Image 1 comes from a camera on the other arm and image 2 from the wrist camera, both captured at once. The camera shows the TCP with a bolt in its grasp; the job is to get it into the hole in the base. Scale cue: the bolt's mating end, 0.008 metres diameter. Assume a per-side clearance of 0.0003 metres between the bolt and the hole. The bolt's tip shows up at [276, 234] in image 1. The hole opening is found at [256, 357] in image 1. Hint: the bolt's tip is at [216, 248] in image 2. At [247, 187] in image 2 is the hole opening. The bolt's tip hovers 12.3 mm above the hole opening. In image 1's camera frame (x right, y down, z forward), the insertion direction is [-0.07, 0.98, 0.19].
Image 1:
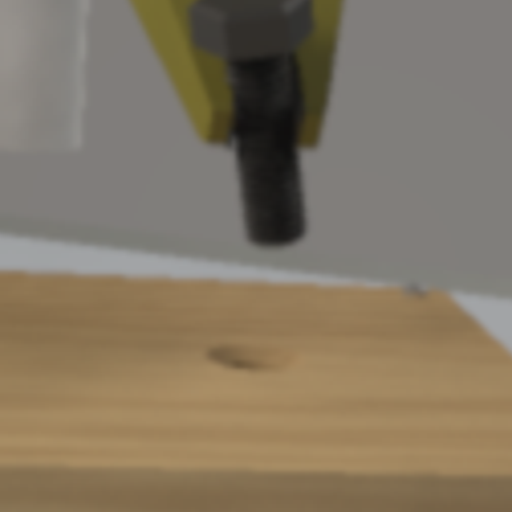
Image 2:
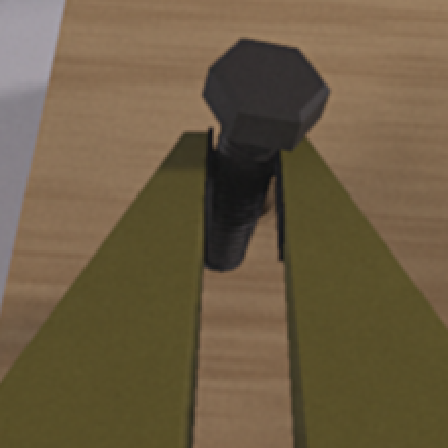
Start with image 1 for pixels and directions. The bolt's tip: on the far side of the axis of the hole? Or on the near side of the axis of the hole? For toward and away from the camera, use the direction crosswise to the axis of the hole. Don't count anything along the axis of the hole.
Far side
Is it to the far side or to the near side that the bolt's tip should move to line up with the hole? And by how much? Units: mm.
Near side, 15 mm
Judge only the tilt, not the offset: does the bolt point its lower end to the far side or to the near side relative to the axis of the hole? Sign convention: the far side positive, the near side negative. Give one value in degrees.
19.0
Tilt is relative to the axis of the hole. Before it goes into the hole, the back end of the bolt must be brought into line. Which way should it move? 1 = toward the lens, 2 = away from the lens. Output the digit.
2
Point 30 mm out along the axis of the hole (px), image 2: [248, 85]
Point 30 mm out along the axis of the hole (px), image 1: [272, 98]
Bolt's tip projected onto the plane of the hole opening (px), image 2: [218, 282]
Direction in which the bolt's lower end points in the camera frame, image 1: [0.08, 0.86, 0.50]
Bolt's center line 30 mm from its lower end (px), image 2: [269, 80]
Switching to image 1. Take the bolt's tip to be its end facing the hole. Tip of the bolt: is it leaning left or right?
Right.
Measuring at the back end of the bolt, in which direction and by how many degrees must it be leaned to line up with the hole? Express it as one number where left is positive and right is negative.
-9.2°
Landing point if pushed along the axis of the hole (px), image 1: [270, 330]
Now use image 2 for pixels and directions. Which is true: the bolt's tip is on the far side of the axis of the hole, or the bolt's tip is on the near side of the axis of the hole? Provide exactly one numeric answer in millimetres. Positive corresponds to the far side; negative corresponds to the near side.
-14
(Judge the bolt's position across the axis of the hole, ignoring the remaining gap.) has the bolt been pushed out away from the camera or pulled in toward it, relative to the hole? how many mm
pulled in toward the camera, 14 mm
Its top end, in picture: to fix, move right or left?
left
